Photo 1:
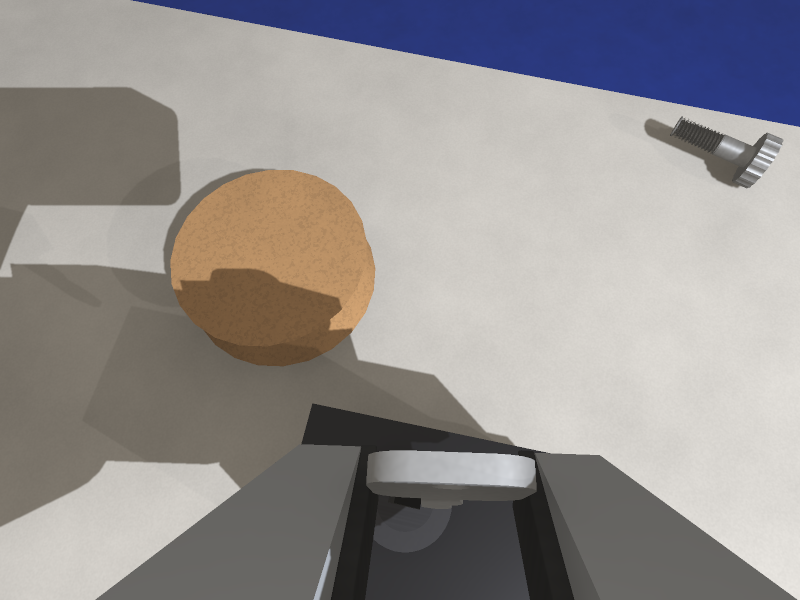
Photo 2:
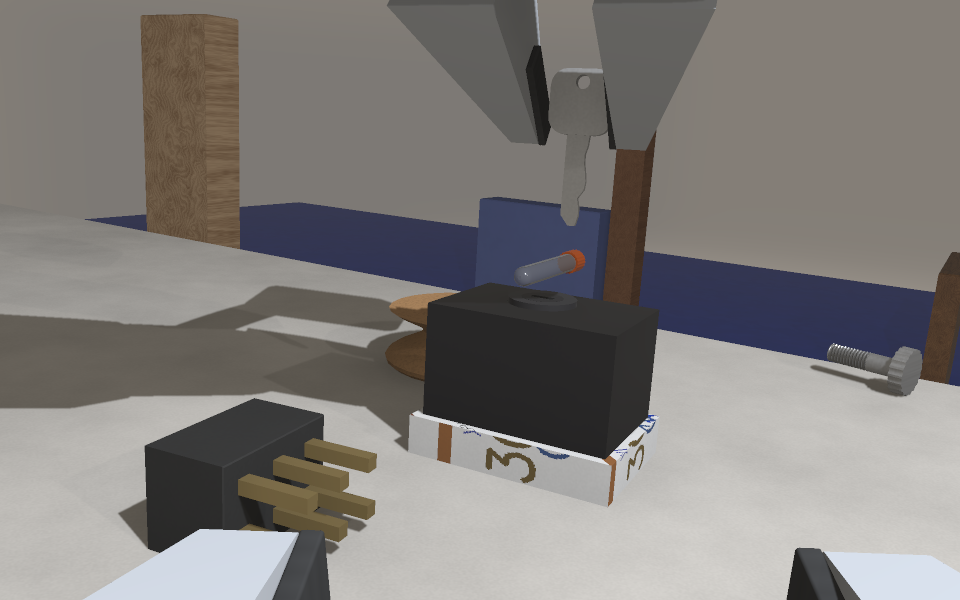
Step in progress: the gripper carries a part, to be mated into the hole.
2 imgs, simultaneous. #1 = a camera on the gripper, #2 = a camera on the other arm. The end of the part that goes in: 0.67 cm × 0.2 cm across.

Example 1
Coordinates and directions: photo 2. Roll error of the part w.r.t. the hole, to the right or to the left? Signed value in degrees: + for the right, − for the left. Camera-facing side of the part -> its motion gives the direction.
10
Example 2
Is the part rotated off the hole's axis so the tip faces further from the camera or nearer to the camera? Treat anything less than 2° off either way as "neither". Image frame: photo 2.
Nearer
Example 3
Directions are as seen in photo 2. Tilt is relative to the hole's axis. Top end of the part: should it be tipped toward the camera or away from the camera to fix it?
toward
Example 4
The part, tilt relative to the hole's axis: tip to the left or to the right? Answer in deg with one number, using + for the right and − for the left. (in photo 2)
0
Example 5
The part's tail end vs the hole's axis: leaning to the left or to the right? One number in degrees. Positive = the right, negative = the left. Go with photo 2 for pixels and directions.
0
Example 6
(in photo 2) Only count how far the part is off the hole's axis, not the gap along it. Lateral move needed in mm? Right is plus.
-7 mm
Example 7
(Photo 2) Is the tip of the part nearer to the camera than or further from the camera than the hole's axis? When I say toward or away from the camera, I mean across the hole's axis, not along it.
Nearer
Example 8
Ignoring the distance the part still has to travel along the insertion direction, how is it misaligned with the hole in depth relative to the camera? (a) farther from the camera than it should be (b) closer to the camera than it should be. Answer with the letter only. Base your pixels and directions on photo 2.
b
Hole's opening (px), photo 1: [404, 500]
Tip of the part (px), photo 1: [440, 502]
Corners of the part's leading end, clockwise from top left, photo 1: [434, 496], [446, 497], [446, 509], [434, 508]
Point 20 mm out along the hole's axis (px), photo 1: [401, 499]
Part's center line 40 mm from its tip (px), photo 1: [450, 473]
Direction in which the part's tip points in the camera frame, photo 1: [0.04, 0.44, 0.90]
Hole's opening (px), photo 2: [542, 297]
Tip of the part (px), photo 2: [571, 225]
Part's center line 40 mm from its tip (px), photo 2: [583, 84]
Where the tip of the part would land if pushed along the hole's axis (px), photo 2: [565, 300]
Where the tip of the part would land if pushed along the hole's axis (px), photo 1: [436, 503]
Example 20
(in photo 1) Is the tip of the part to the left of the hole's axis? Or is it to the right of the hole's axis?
Right
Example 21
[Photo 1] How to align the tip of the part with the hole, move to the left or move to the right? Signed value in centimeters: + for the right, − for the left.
-0.7
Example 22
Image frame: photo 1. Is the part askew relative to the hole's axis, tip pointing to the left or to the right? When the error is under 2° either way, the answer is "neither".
neither
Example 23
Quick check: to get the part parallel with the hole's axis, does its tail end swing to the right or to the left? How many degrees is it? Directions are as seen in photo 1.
0°
